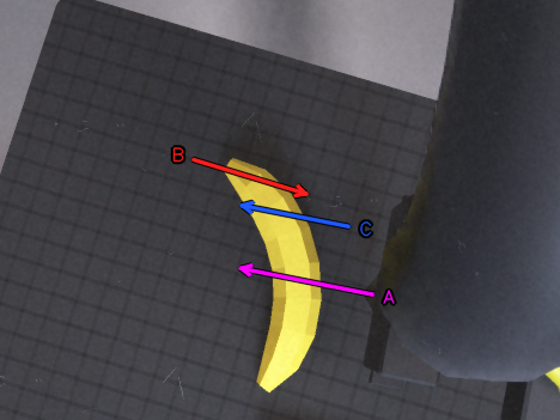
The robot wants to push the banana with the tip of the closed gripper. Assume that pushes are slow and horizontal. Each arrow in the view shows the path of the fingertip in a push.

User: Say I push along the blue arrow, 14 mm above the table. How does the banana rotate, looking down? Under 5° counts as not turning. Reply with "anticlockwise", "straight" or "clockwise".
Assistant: anticlockwise

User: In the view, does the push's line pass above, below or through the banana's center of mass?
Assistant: Above it

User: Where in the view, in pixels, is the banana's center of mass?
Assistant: (283, 268)

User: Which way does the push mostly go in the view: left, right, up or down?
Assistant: left

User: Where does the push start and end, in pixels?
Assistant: From (348, 226) to (242, 205)
